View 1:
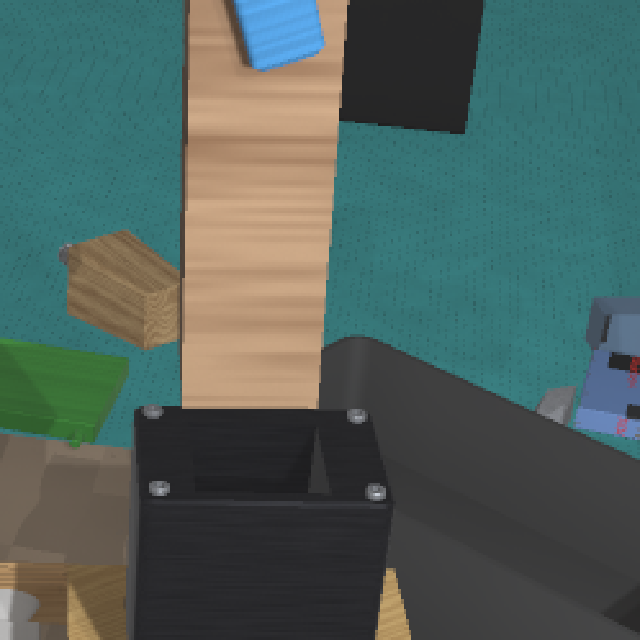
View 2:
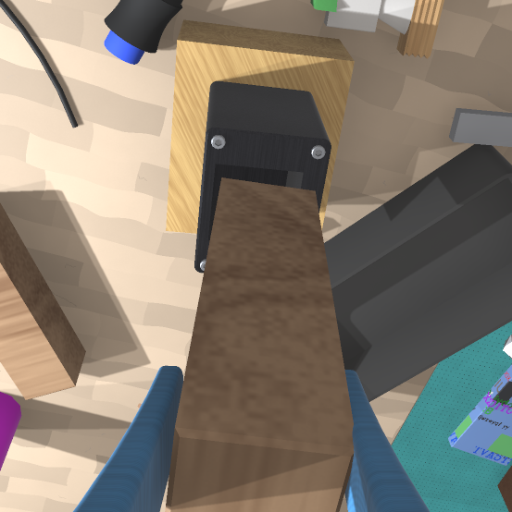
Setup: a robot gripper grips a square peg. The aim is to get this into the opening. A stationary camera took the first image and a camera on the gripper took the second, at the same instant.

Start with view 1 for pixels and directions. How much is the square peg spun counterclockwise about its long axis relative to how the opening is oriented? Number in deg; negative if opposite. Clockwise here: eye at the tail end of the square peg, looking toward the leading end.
-1

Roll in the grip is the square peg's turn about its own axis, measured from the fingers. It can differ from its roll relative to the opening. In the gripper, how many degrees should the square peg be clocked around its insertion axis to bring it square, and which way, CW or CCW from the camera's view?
7° CCW

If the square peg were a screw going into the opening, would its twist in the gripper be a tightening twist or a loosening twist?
It would be a tightening twist of 7 degrees.

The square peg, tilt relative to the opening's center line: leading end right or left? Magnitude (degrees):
2° right

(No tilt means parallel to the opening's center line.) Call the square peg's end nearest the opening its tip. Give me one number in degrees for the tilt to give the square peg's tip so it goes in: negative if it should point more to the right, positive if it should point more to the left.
+2°

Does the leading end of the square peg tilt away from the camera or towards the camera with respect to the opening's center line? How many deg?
4° away

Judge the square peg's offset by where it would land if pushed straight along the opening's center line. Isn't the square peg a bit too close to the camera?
No

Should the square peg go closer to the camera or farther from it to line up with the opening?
Closer
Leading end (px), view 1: (246, 374)
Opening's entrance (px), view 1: (257, 457)
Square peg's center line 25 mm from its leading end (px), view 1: (249, 294)
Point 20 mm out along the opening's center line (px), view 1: (263, 395)
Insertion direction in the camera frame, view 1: [-0.07, 0.79, 0.61]
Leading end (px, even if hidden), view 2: (261, 225)
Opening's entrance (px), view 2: (254, 207)
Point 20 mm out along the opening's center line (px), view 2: (256, 229)
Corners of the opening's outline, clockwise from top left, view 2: (215, 163), (303, 172), (290, 247), (208, 240)
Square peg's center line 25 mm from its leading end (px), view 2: (261, 254)
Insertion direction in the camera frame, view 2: [-0.06, -0.49, 0.87]
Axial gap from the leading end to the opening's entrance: 25.4 mm
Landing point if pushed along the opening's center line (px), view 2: (259, 197)
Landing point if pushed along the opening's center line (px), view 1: (239, 454)
